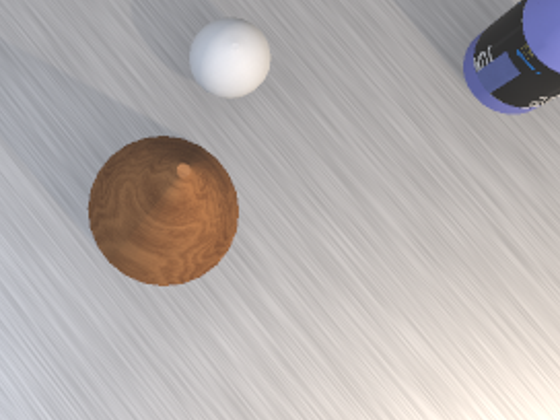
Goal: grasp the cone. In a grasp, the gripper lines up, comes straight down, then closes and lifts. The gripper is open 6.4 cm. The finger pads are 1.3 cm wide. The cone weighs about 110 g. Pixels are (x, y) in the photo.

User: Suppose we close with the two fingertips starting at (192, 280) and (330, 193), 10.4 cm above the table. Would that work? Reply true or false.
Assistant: false
